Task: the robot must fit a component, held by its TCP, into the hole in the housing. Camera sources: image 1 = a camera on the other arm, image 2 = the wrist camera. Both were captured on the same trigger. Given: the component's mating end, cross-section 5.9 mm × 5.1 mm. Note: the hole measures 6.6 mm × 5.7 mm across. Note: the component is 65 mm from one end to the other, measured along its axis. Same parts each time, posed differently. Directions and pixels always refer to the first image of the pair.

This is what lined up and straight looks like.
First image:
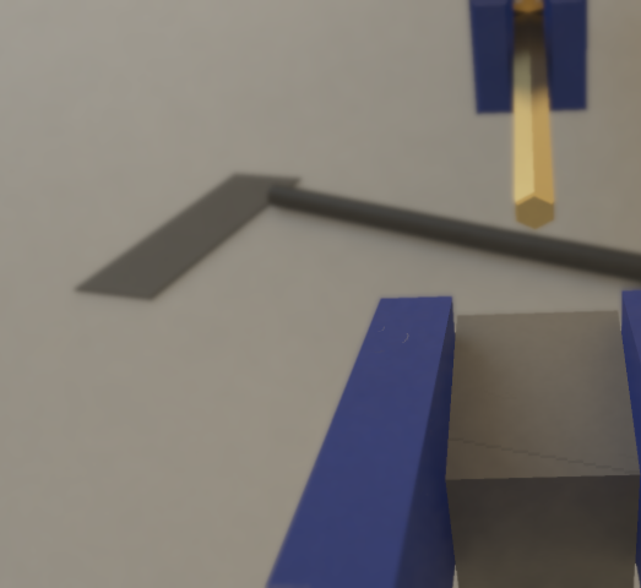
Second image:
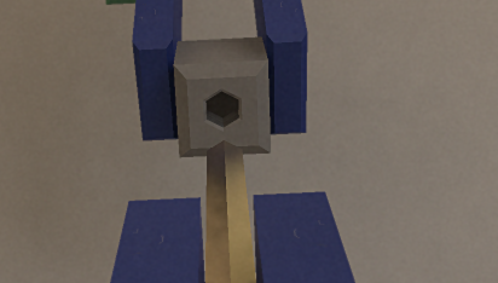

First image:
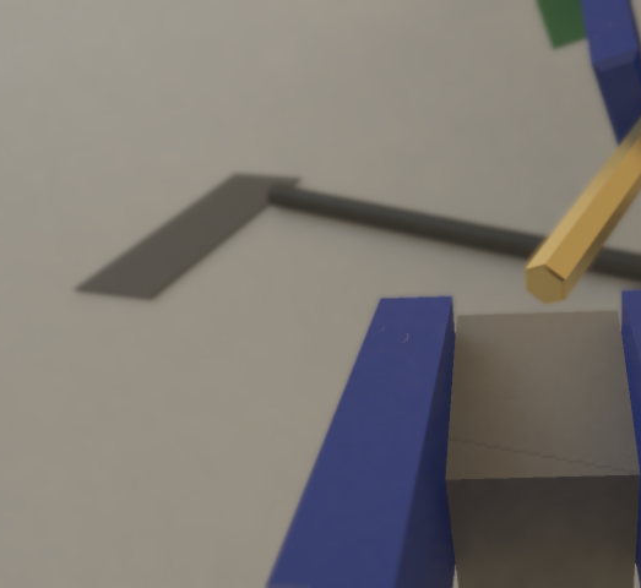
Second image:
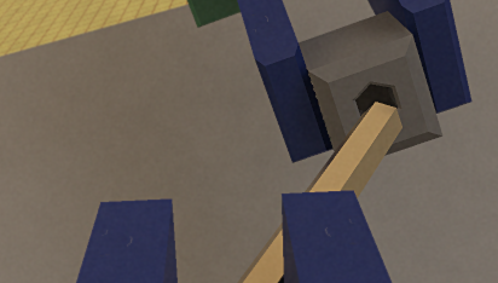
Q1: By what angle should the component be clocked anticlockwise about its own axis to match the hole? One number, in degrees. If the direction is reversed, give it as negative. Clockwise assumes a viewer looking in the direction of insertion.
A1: -0.5
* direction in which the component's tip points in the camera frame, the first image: [-0.43, 0.56, -0.70]
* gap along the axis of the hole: 11 mm

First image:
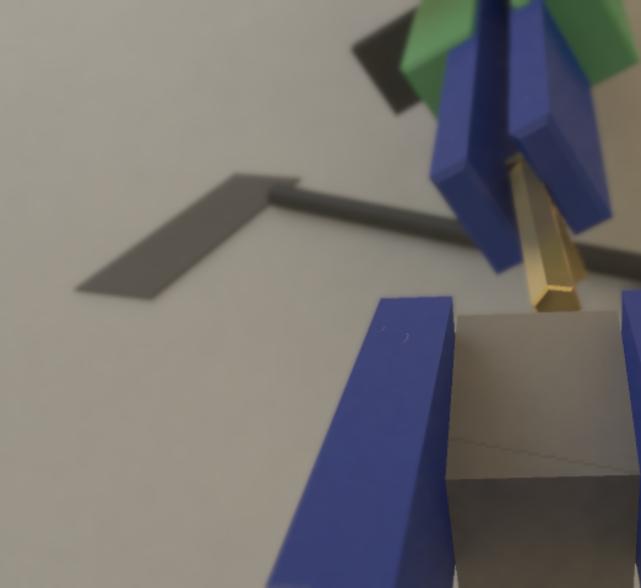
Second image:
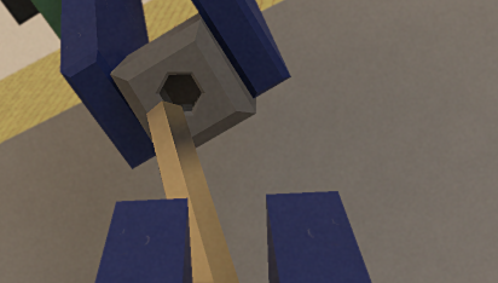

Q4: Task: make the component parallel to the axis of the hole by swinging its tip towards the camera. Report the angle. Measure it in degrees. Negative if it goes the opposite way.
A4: -16.2

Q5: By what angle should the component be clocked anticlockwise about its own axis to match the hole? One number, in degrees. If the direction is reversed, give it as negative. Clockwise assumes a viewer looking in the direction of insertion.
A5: +20.5
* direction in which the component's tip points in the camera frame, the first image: [0.04, 0.37, -0.93]
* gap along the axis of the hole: 10 mm

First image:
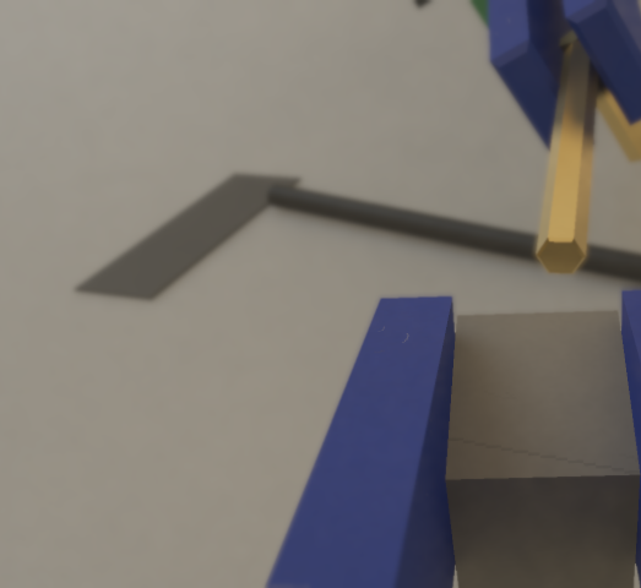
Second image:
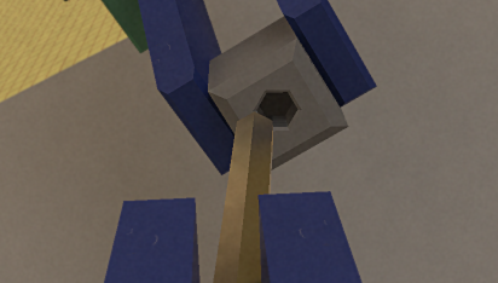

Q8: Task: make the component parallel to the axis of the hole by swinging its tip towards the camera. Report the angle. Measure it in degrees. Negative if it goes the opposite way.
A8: -2.1
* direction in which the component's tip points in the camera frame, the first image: [-0.10, 0.58, -0.80]
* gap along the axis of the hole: 14 mm

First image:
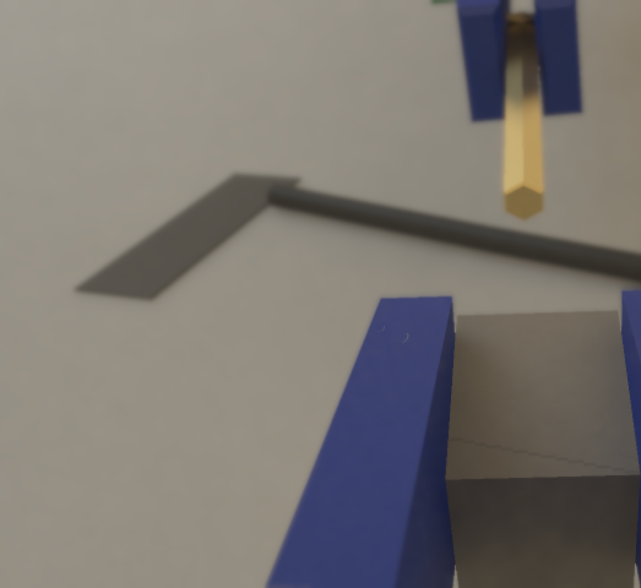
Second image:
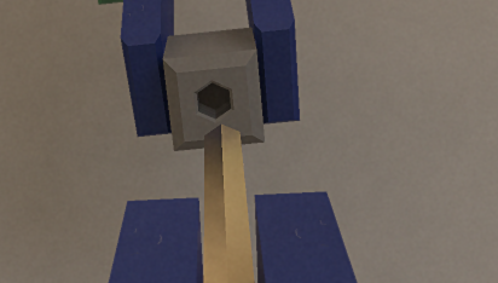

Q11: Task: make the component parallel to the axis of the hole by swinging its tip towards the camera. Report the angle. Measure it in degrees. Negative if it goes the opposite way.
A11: -3.2

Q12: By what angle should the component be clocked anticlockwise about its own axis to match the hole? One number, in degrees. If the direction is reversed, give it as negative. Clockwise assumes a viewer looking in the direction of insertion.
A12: -0.6
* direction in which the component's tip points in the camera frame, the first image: [-0.01, 0.57, -0.82]
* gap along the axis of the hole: 29 mm
